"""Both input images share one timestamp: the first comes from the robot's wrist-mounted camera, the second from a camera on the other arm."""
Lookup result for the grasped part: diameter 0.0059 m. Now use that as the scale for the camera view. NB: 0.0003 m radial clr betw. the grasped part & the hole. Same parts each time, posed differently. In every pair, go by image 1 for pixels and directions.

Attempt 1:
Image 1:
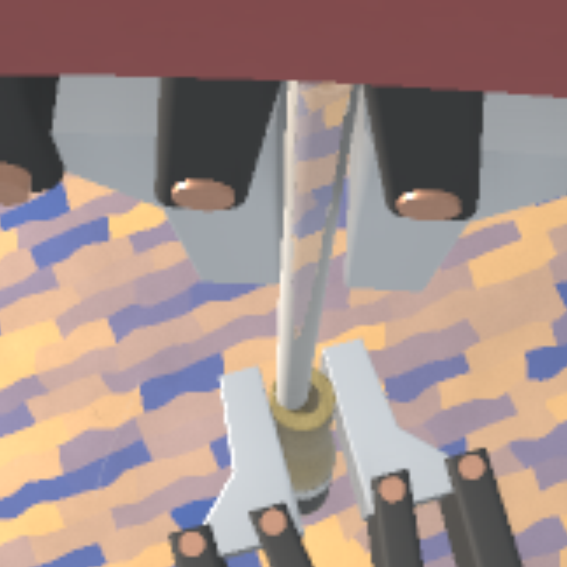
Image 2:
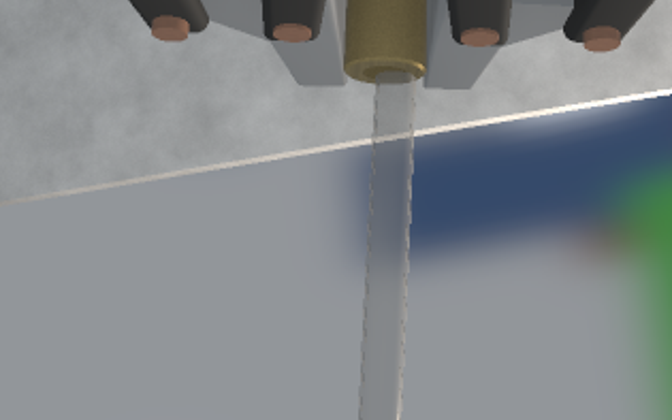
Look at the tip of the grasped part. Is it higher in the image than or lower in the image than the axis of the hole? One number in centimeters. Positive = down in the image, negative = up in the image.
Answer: -0.08
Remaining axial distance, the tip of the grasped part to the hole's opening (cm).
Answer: 0.02 cm

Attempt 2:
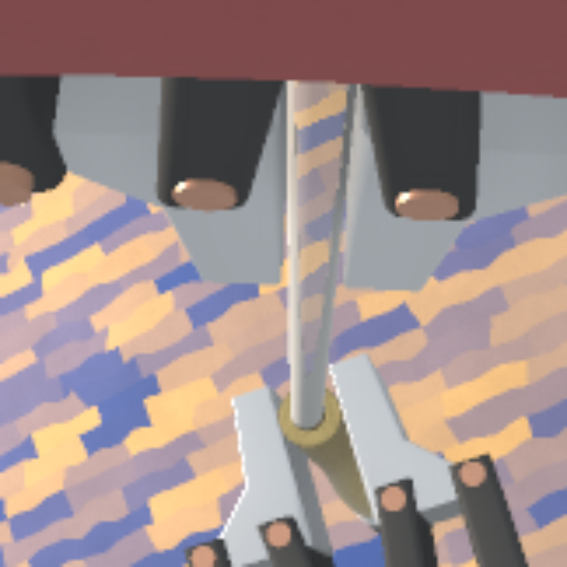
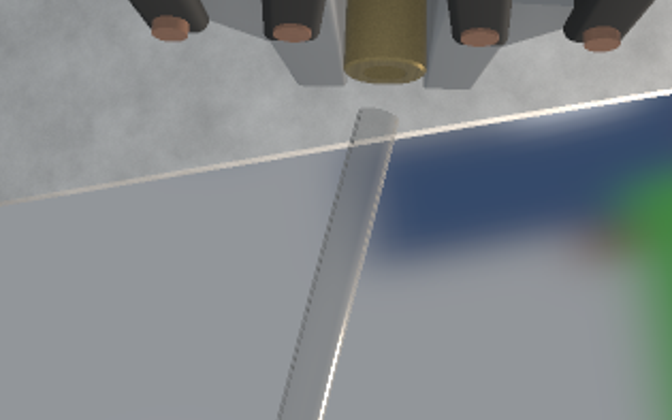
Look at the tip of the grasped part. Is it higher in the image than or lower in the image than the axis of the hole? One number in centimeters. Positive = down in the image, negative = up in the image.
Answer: 0.14
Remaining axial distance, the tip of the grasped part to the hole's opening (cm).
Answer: 0.69 cm
